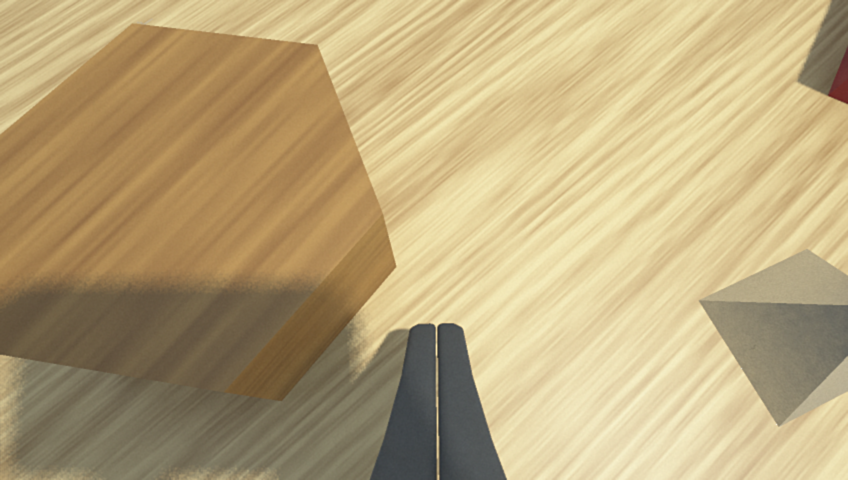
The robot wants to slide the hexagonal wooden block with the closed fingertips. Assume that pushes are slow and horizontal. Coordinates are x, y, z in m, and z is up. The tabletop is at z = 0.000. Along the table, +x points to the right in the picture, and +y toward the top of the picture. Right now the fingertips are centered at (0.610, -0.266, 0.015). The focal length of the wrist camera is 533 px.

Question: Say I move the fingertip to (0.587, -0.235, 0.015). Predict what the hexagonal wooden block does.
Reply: It slides, and turns counterclockwise by about 15° (seen from above).
